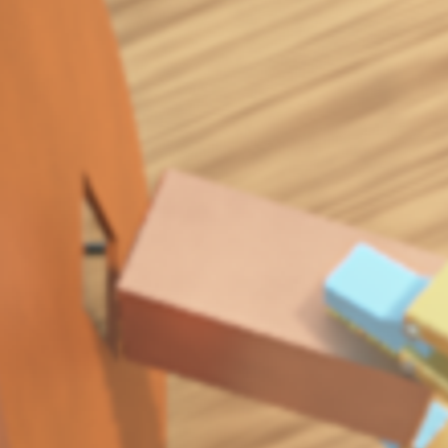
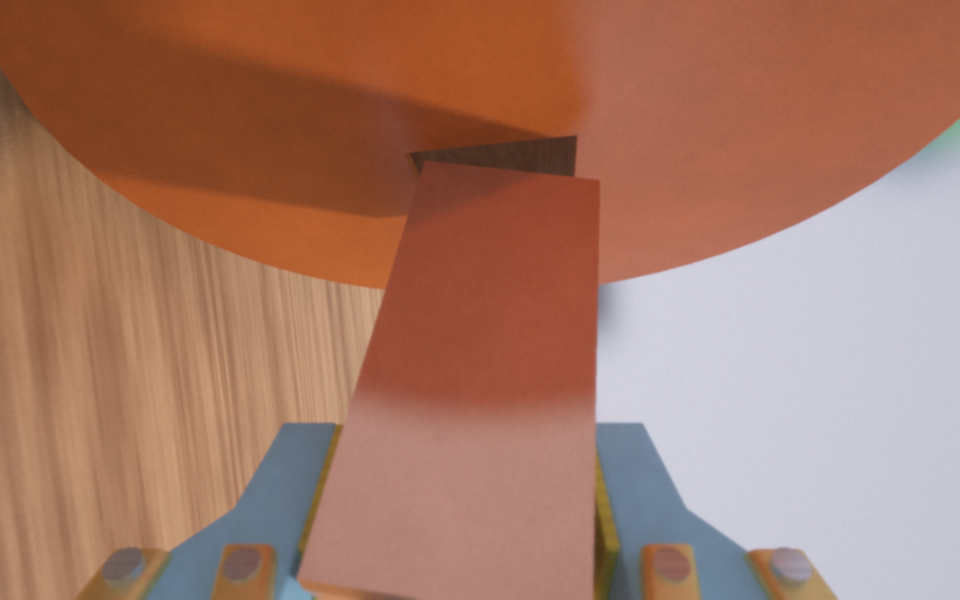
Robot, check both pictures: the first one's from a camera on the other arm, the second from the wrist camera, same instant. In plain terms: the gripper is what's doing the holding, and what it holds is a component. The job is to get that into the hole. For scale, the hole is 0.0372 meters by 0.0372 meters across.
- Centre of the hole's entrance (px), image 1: (102, 271)
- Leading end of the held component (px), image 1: (142, 265)
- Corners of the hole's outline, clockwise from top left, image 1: (84, 170), (118, 240), (118, 364), (83, 308)
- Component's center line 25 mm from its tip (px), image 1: (234, 294)
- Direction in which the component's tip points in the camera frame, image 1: [-0.95, -0.29, -0.05]
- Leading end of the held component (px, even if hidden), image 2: (506, 227)
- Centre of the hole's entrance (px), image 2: (497, 187)
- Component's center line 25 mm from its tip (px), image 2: (493, 313)
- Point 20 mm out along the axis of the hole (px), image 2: (501, 263)
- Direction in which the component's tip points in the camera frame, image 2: [0.14, -0.80, 0.58]
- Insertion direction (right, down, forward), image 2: [-0.03, -0.95, 0.30]
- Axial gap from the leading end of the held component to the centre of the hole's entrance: 10.8 mm
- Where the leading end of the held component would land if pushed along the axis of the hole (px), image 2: (504, 187)
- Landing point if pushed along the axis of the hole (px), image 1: (100, 268)

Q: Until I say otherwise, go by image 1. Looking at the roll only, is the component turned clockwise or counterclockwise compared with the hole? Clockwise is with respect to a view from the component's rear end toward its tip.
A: Clockwise

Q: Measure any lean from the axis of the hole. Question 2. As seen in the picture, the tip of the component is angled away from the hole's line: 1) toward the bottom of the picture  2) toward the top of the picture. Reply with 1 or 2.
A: 2

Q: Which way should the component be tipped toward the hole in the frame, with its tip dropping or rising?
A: dropping

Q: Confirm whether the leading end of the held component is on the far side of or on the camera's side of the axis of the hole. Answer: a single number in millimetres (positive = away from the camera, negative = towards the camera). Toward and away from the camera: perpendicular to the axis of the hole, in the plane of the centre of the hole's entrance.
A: -1.4

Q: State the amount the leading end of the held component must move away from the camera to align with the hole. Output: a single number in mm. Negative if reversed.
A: 1.4

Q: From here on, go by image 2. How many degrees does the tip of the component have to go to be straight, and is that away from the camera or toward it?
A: 19.1°, toward the camera

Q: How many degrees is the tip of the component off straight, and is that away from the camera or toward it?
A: 19.1°, away from the camera
